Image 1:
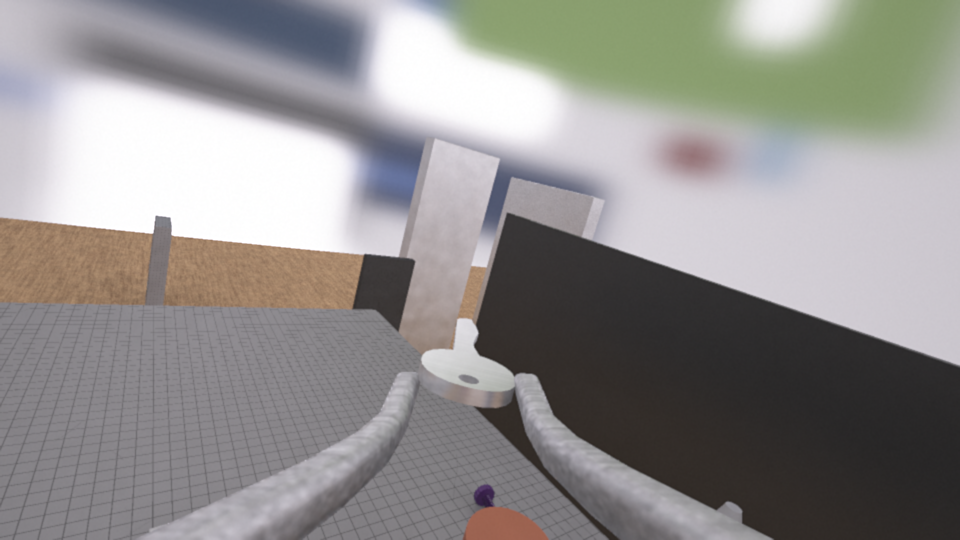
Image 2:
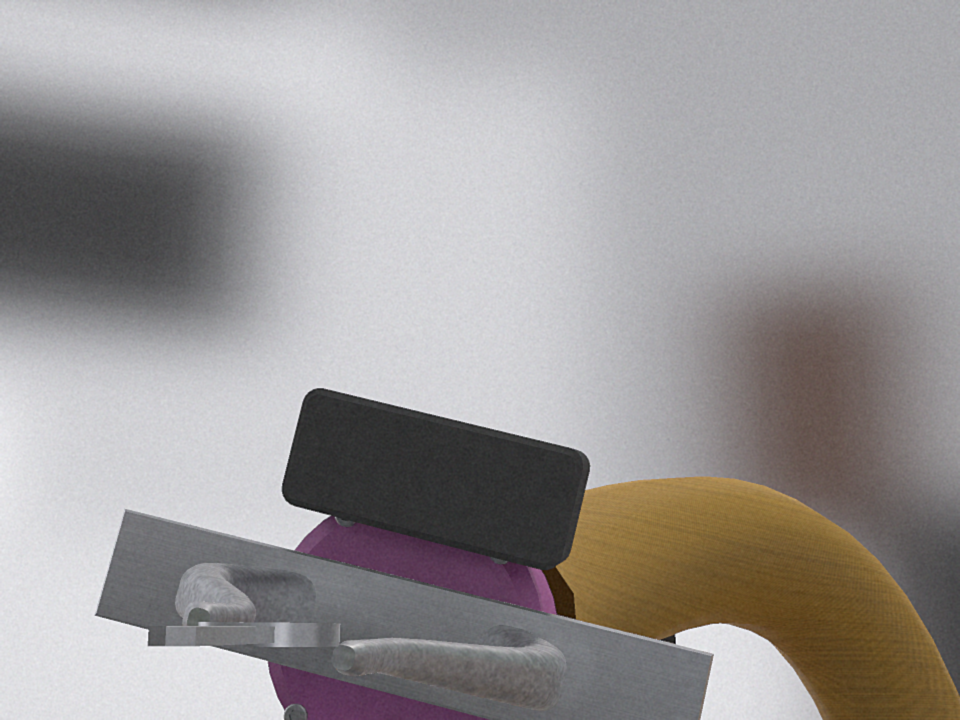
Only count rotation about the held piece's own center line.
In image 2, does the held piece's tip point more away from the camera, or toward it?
Toward

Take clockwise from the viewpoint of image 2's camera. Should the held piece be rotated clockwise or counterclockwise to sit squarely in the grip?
Clockwise

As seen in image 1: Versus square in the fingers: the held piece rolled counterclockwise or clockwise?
Clockwise
